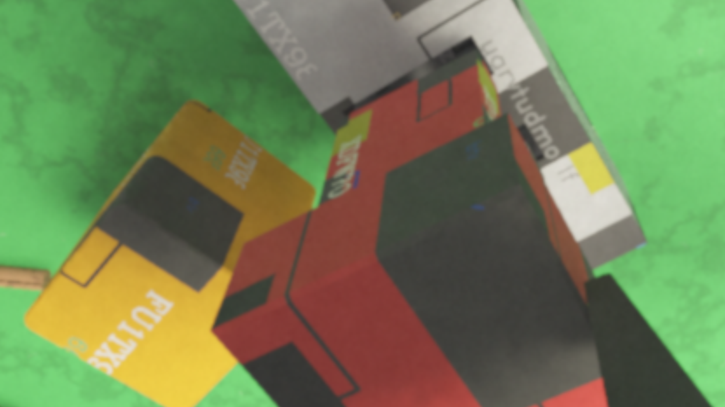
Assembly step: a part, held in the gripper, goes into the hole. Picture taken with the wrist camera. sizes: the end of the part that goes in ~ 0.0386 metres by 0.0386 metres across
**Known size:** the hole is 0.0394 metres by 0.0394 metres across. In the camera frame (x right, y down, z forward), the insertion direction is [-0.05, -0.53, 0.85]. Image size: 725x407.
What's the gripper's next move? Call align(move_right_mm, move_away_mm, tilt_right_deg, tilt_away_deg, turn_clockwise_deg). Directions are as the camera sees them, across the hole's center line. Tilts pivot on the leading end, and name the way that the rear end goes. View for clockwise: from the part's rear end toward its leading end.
align(0.2, -0.2, 0, 0, -3)
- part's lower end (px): (445, 147)
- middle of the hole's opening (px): (445, 135)
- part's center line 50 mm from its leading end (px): (444, 248)
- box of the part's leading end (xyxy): [345, 56, 539, 228]
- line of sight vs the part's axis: 25°
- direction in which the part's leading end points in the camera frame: [-0.05, -0.53, 0.85]
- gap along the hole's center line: 7.6 mm
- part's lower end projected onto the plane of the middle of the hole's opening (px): (445, 135)
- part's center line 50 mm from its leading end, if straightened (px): (444, 248)
